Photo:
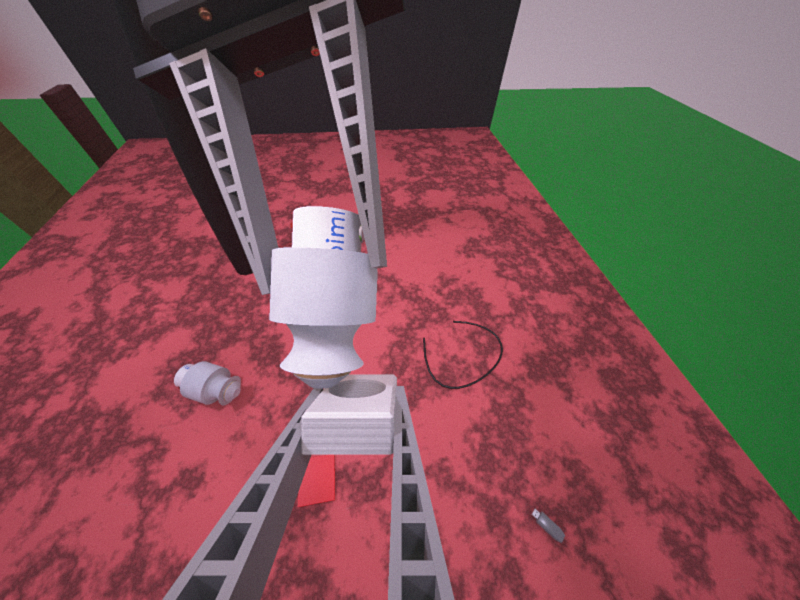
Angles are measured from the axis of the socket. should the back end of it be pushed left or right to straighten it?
left

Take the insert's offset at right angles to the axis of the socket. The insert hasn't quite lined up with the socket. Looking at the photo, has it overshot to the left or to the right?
It has overshot to the left.

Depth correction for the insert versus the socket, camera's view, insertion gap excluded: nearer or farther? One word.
nearer
